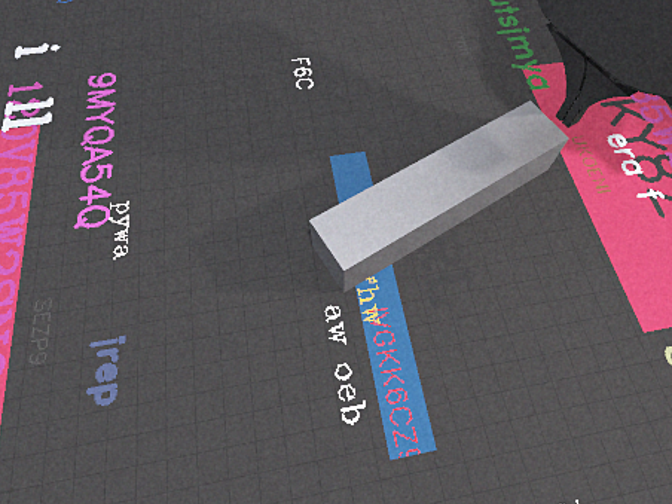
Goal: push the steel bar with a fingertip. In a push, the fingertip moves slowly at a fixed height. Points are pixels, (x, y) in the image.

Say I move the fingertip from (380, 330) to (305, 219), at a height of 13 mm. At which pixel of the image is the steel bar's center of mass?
(441, 192)

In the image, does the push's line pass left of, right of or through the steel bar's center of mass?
Left of it

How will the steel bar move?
It slides, and turns clockwise by about 30° (seen from above).
